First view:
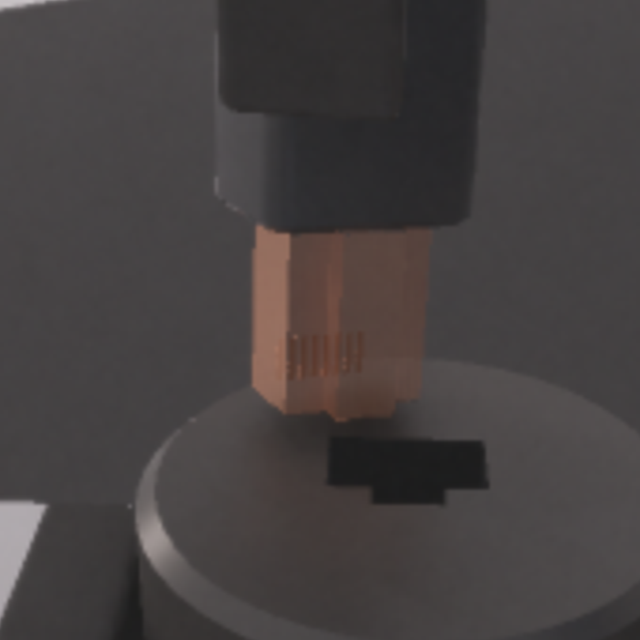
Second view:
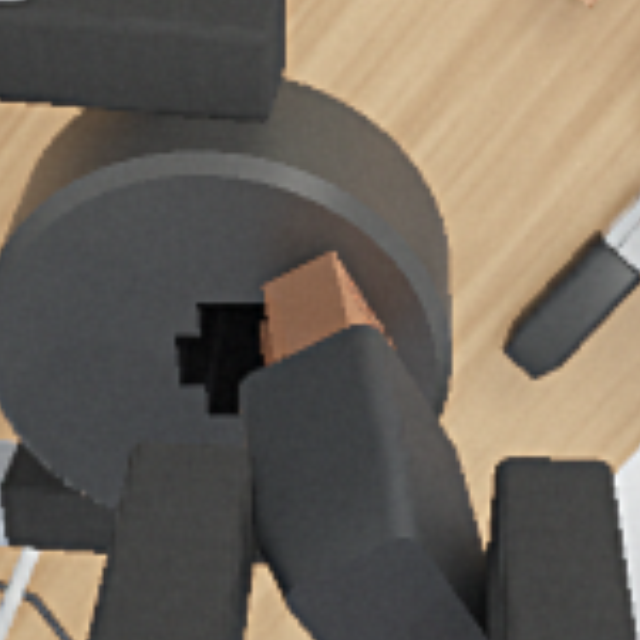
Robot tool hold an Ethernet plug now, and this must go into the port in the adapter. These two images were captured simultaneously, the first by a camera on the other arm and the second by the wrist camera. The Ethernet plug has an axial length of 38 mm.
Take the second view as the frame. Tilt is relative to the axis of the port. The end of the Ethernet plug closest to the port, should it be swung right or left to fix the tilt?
It should be swung right.

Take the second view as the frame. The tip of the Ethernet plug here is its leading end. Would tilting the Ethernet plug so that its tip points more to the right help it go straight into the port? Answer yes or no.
yes

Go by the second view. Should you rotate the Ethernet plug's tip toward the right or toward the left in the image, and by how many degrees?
Toward the right, 9.0°

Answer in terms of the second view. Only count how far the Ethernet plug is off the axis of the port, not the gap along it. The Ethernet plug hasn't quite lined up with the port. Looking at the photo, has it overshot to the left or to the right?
It has overshot to the right.

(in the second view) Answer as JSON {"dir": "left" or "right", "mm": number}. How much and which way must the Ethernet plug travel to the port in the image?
{"dir": "left", "mm": 7}

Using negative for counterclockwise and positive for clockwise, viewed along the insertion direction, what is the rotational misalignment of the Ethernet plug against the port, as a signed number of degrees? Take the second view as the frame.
-25.8°

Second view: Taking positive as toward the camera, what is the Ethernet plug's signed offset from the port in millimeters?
+7 mm

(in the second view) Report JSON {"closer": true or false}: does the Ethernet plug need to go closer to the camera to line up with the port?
{"closer": false}
